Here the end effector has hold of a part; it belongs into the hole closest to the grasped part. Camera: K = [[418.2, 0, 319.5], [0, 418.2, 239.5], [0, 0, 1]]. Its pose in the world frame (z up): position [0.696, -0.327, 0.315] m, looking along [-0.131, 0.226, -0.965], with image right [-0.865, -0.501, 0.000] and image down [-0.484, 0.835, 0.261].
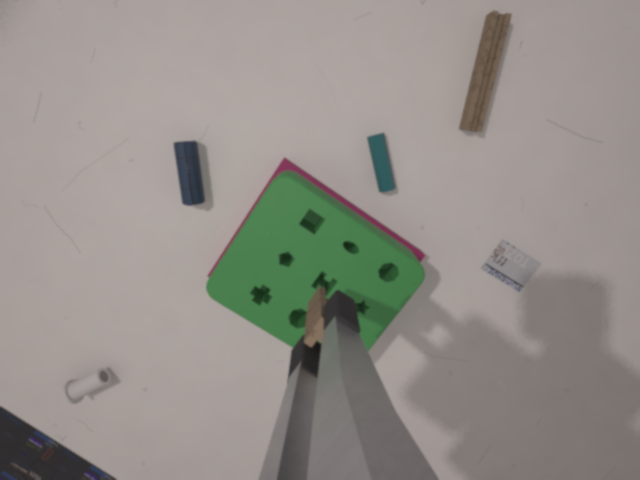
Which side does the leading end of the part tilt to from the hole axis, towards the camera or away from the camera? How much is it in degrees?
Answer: 12 degrees away
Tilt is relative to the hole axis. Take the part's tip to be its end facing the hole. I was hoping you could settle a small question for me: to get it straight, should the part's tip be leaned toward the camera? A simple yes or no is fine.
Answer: Yes
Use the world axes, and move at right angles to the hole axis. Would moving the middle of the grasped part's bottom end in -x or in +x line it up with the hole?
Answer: -x
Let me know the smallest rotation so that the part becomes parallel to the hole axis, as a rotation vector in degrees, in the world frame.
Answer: [-10, -5, 0]
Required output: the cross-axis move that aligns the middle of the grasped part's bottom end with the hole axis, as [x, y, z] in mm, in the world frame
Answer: [-3.1, 2.8, 0.0]
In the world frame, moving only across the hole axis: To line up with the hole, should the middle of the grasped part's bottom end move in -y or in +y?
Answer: +y
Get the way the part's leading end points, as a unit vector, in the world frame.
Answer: [-0.09, 0.18, -0.98]
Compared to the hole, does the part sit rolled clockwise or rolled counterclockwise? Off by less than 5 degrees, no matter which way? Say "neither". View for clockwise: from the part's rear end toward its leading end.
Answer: neither
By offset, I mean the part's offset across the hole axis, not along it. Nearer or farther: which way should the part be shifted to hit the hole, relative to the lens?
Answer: Farther
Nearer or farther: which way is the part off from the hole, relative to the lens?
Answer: Nearer
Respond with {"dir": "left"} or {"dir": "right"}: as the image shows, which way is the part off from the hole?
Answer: {"dir": "left"}
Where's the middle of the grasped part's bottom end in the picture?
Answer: (322, 300)
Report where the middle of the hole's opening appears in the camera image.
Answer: (324, 283)
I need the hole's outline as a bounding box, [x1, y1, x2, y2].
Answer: [311, 272, 337, 295]
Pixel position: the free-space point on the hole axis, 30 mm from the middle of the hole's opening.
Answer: (325, 305)
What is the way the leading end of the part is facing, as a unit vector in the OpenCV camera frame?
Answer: [-0.01, -0.06, 1.00]
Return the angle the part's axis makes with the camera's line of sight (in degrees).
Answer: 12
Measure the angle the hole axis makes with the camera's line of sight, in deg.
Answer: 21
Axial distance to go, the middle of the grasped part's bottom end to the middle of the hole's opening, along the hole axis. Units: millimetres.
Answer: 33.0 mm
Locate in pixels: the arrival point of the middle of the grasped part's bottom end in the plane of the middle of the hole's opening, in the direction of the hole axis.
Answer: (322, 277)
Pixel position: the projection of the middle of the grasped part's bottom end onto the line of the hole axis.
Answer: (325, 307)
